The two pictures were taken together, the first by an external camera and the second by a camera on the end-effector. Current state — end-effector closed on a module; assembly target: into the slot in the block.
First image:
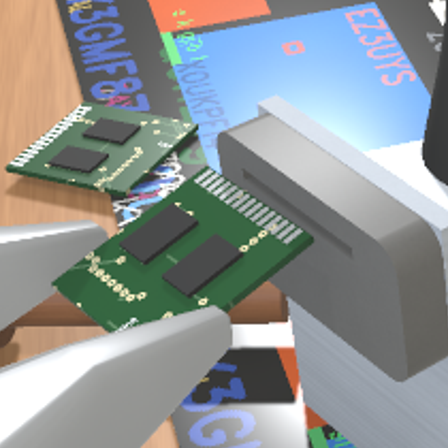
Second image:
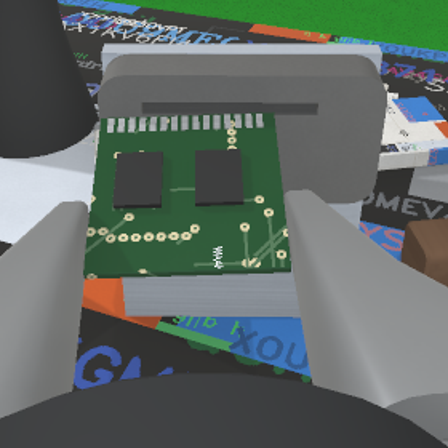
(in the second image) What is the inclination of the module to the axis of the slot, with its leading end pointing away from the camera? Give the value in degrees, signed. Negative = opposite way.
-15
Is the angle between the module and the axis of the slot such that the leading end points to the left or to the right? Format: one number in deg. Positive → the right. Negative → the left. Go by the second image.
-2
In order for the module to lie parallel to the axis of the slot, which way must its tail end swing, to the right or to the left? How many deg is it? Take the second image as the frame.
2° left
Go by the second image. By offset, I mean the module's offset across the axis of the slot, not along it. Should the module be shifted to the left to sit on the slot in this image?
No
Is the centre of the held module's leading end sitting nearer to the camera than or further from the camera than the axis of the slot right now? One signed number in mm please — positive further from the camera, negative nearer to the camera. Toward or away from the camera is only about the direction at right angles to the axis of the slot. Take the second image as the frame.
+1
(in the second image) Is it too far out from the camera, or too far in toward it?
Too far out from the camera, 1 mm.
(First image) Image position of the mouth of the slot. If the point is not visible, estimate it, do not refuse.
(296, 212)
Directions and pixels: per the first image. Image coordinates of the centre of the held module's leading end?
(259, 202)
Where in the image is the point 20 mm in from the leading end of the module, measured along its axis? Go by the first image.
(169, 272)
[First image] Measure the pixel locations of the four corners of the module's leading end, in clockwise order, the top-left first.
(207, 165), (312, 234), (315, 241), (210, 171)
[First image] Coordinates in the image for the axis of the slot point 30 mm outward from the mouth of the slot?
(141, 284)
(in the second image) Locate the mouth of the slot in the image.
(229, 108)
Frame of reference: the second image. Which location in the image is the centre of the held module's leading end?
(187, 117)
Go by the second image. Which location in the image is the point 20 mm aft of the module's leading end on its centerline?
(187, 201)
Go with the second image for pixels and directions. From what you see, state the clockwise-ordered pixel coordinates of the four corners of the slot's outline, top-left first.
(141, 102), (318, 102), (317, 115), (142, 114)
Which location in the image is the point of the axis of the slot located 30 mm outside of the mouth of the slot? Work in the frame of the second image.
(231, 204)
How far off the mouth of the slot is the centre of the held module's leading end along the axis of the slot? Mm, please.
2 mm
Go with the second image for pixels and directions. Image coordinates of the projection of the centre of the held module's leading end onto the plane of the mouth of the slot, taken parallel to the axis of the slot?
(188, 111)
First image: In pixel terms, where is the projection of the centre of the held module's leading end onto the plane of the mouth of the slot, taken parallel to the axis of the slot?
(271, 196)
